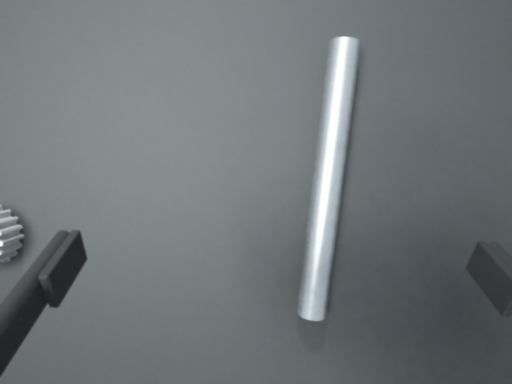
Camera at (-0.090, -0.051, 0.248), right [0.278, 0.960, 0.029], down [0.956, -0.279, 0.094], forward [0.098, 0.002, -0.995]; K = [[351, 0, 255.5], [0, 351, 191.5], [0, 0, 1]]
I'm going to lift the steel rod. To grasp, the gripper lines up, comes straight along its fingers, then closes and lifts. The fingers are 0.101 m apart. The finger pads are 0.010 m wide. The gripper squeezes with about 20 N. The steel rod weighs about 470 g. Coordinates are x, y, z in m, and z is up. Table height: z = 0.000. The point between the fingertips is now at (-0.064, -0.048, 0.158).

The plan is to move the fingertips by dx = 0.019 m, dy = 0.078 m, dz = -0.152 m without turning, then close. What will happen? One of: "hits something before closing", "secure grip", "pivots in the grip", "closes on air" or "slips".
secure grip

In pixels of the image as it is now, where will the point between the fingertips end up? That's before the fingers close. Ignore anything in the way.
(374, 188)

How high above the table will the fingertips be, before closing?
0.006 m
